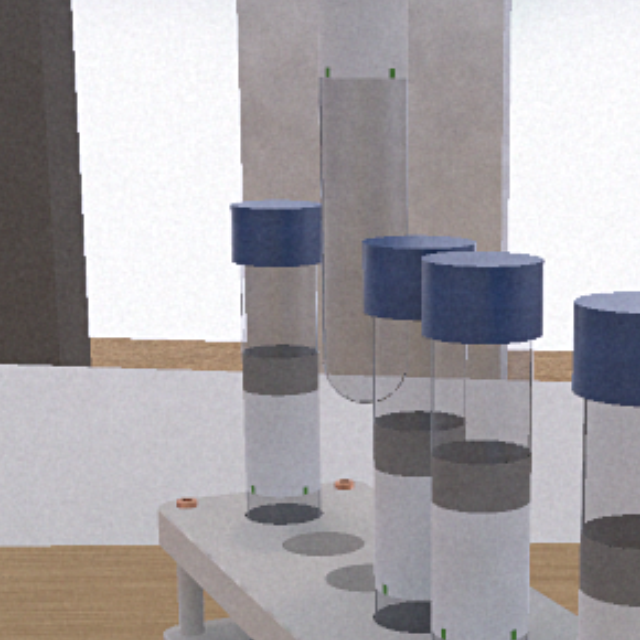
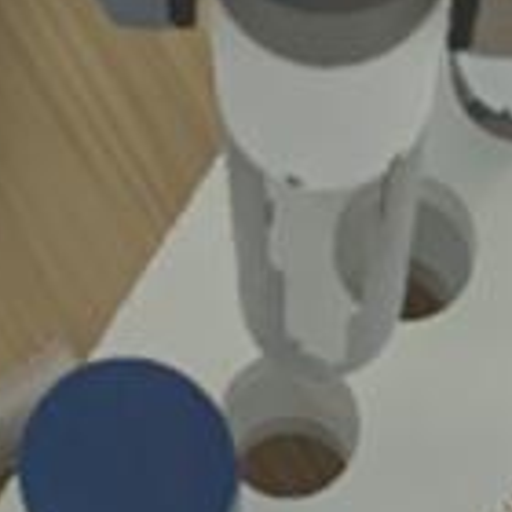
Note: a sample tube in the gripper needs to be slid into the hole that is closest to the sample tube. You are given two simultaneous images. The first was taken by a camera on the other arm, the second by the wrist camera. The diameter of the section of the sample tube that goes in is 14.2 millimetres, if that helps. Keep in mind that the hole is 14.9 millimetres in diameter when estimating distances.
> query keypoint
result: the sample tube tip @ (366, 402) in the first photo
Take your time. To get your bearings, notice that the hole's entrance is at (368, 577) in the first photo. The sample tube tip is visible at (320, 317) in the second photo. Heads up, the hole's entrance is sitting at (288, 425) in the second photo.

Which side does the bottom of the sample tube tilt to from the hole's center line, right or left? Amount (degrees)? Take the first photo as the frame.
0 degrees

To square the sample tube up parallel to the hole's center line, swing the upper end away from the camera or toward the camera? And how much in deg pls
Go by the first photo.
0 degrees

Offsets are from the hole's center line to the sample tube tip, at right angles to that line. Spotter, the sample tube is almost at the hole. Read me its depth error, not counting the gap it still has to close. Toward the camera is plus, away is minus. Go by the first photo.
-4 mm
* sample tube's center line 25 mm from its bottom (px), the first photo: (364, 253)
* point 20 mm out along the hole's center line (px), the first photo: (367, 464)
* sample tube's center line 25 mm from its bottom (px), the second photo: (322, 222)
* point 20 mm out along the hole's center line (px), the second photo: (286, 372)
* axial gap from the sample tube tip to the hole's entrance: 30 mm
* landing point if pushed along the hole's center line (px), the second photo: (318, 403)
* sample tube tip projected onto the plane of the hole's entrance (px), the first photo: (368, 570)
